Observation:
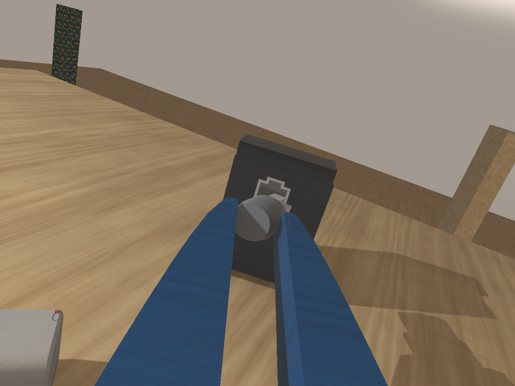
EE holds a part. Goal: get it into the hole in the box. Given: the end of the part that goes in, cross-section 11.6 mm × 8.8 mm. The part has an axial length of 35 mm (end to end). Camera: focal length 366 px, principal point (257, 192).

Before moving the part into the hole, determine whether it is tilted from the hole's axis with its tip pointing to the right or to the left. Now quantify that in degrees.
11° right
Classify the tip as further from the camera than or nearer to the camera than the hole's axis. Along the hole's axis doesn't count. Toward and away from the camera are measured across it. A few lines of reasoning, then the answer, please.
Tip at (275, 208), hole at (271, 193)
Gap along the axis ≈ 12.0 mm
Pushed straight in, it lands at (278, 198)
Its miss has a component of 2.3 px further from the camera
Scale that way ≈ 2.15 px/mm
Offset = 2.3 / 2.15 = 1.1 mm
Answer: further
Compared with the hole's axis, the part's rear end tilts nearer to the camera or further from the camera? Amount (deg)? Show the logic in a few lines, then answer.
Tip at (275, 208)
30 mm back along its center line: (254, 220)
If it were straight, that would be at (267, 241)
The difference has a component of 15.4 px nearer to the camera
At about 2.75 px/mm, that's 15.4 / 2.75 = 5.6 mm
Its rear end leans asin(5.6 / 30) = 11° that way, so its tip points further from the camera
Answer: 11° nearer
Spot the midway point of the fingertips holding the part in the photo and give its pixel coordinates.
(256, 217)
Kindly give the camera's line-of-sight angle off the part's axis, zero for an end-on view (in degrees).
15
